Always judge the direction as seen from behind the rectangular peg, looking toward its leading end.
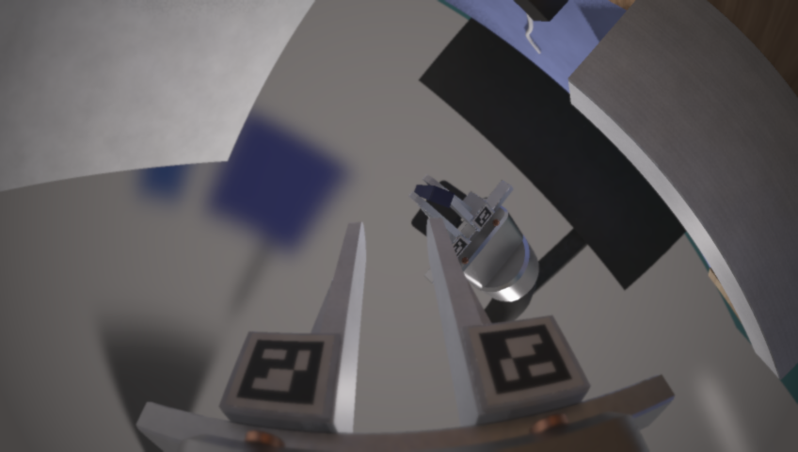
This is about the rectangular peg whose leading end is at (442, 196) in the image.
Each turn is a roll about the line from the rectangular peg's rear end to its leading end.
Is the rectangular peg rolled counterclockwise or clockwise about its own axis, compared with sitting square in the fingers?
clockwise

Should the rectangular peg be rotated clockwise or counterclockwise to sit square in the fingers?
counterclockwise
